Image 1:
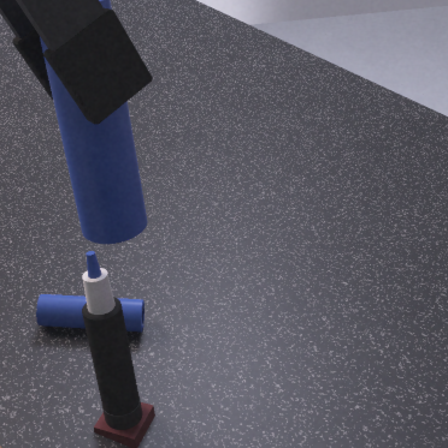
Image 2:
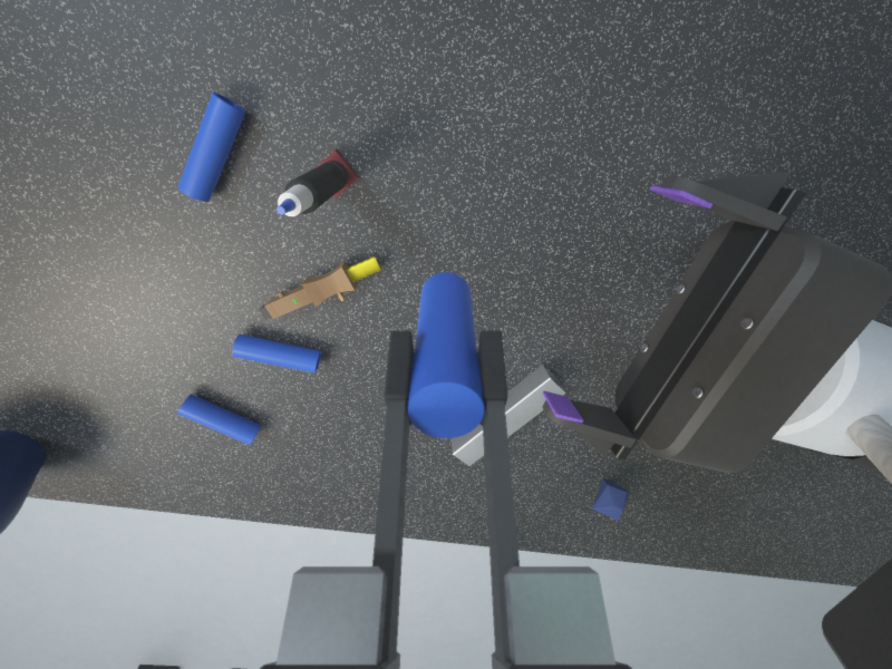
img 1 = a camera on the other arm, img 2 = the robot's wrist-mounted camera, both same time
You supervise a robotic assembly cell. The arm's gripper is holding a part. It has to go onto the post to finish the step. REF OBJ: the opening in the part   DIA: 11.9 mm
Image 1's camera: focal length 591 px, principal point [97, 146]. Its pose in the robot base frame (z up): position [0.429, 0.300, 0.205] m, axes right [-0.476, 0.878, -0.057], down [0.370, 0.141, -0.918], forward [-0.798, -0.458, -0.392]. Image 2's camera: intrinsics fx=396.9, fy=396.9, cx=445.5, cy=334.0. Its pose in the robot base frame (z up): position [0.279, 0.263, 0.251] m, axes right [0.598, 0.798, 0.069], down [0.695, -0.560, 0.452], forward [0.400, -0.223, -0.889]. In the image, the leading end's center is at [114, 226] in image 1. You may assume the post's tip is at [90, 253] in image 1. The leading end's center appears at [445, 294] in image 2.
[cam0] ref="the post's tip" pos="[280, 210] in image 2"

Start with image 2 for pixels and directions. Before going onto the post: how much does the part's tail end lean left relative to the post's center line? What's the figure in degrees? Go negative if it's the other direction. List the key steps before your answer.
Leading end at [445, 294]
50 mm back along its center line: [445, 400]
If it were straight, that would be at [437, 396]
The difference has a component of 8.9 px right
At about 4.63 px/mm, that's 8.9 / 4.63 = 1.9 mm
Its tail end leans asin(1.9 / 50) = 2° that way, so its leading end points left
Answer: -2
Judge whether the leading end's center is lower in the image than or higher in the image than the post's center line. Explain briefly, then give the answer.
Leading end at [445, 294], post at [280, 210]
Gap along the axis ≈ 44.0 mm
Pushed straight on, it lands at [450, 248]
Its miss has a component of 36.1 px down in the image
Scale that way ≈ 2.43 px/mm
Offset = 36.1 / 2.43 = 14.9 mm
Answer: lower
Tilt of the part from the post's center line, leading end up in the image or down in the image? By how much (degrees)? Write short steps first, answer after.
Leading end at [445, 294]
50 mm back along its center line: [445, 400]
If it were straight, that would be at [437, 396]
The difference has a component of 3.6 px down in the image
At about 3.56 px/mm, that's 3.6 / 3.56 = 1.0 mm
Its tail end leans asin(1.0 / 50) = 1° that way, so its leading end points up in the image
Answer: 1 degree up
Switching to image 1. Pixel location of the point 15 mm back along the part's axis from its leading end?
[103, 170]
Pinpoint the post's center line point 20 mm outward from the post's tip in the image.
[80, 205]
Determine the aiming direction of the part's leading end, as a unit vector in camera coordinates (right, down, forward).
[0.18, 0.91, 0.37]
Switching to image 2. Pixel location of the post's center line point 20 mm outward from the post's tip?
[258, 224]
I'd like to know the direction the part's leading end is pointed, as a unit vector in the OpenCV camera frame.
[0.00, -0.54, 0.84]
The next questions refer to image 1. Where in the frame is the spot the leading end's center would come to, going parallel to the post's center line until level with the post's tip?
[142, 374]
